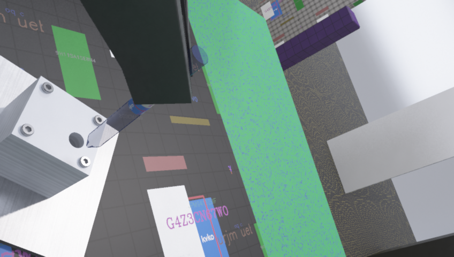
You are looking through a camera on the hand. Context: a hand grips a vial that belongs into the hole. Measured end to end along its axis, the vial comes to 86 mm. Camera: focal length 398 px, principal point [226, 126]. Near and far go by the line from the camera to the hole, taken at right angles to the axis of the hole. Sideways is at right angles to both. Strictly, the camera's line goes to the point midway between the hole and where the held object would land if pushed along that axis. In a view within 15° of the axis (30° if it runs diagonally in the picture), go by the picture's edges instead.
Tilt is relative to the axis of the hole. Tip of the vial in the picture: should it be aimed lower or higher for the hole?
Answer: higher
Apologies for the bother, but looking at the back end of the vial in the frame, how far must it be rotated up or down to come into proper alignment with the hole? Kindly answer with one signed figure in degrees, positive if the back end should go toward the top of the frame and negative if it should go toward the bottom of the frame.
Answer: -4°
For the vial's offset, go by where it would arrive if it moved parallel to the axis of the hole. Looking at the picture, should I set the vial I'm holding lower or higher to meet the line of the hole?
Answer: higher
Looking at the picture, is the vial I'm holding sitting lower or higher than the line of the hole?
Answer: lower
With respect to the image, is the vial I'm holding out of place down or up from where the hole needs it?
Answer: down
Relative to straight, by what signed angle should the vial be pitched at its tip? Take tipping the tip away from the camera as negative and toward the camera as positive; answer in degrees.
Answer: +3°
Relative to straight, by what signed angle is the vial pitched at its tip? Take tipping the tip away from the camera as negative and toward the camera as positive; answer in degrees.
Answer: -3°
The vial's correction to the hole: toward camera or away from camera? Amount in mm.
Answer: Away from camera, 9.3 mm.
